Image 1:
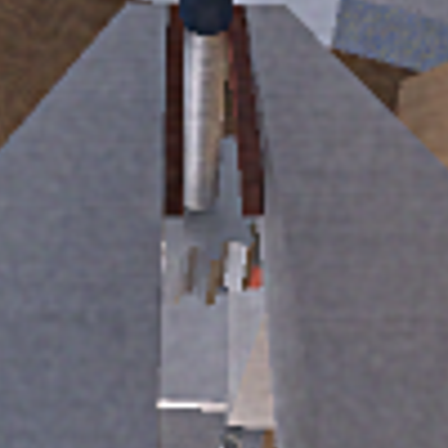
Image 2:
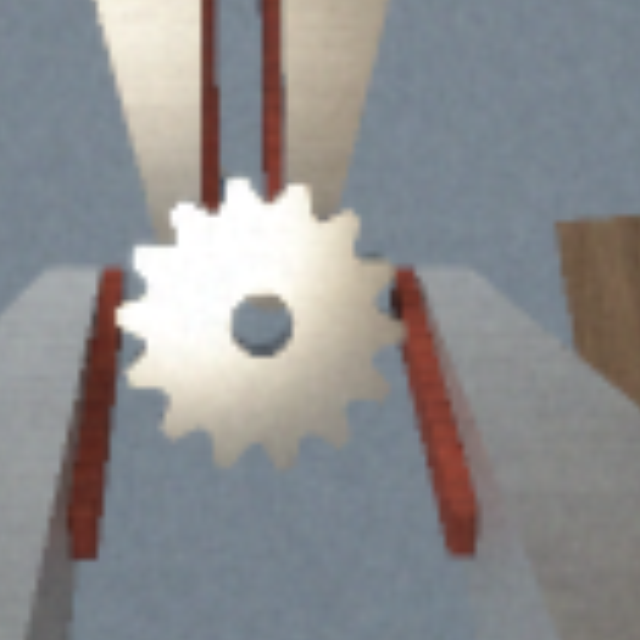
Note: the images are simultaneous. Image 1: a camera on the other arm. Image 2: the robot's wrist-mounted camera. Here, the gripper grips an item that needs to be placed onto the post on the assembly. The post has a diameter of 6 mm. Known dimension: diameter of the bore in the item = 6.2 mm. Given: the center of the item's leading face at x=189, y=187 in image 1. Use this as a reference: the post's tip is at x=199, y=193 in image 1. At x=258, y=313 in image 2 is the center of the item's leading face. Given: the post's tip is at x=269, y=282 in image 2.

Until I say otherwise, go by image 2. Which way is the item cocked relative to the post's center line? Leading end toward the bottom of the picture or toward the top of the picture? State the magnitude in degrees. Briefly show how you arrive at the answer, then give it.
Leading end at x=258, y=313
10 mm back along its center line: x=261, y=324
If it were straight, that would be at x=267, y=332
The difference has a component of 8.3 px toward the top of the picture
At about 10.61 px/mm, that's 8.3 / 10.61 = 0.8 mm
Its tail end leans asin(0.8 / 10) = 5° that way, so its leading end points toward the bottom of the picture
So: 5° down
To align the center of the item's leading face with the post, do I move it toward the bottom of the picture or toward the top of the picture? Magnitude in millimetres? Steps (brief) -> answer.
Leading end at x=258, y=313, post at x=269, y=282
Gap along the axis ≈ 2.1 mm
Pushed straight on, it lands at x=256, y=309
Its miss has a component of 26.8 px toward the bottom of the picture
Scale that way ≈ 9.75 px/mm
Offset = 26.8 / 9.75 = 2.7 mm
So: 2.7 mm up
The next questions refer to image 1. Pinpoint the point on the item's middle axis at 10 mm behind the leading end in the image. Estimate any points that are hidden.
x=184, y=232
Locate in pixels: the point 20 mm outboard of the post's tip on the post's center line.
x=196, y=274
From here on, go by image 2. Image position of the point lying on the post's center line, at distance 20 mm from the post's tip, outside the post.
x=292, y=319
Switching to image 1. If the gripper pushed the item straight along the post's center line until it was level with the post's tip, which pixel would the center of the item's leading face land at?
x=190, y=178
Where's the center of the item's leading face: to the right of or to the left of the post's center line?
Left
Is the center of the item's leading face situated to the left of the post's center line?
Yes
